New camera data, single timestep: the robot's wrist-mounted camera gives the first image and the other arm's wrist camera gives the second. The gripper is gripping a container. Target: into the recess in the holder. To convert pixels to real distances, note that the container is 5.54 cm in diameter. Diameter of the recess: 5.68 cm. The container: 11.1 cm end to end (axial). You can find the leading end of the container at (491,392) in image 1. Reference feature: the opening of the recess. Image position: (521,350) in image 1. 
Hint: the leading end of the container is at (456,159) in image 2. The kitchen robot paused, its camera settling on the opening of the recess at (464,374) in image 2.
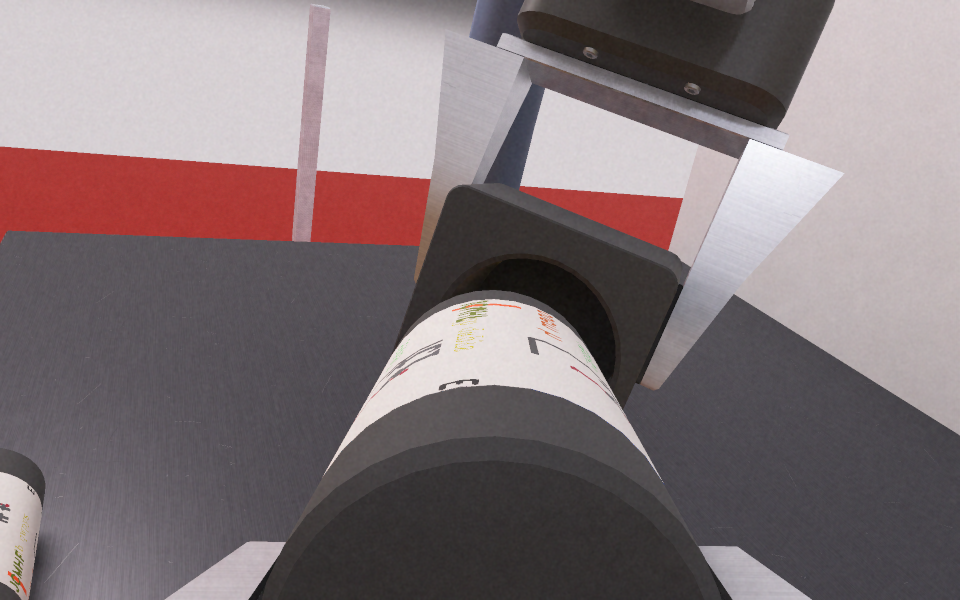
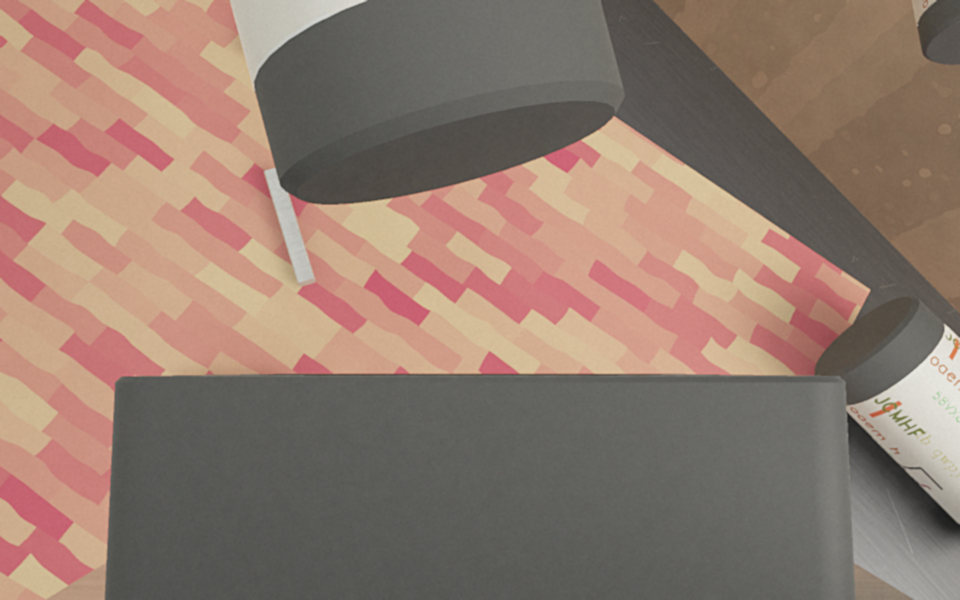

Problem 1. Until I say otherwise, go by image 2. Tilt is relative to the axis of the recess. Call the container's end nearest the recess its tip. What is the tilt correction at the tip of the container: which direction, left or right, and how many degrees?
Left, 15°
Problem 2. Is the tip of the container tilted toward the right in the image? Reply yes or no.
yes
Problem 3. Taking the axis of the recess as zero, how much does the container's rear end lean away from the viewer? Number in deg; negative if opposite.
-6
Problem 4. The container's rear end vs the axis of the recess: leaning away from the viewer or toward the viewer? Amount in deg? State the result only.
6° toward
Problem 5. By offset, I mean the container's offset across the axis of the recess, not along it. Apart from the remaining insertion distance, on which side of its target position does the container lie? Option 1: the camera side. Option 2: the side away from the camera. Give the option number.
2
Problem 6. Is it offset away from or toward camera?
Away
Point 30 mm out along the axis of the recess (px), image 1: (495,376)
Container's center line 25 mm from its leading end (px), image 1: (491,423)
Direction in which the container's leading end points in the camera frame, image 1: [0.02, -0.16, 0.99]
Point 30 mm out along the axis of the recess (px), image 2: (465,179)
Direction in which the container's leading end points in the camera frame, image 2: [0.26, 0.97, 0.01]
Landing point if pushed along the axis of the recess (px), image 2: (456,374)
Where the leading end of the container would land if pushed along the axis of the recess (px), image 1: (522,361)
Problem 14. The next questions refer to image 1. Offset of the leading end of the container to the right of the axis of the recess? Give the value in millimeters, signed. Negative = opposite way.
+0.2
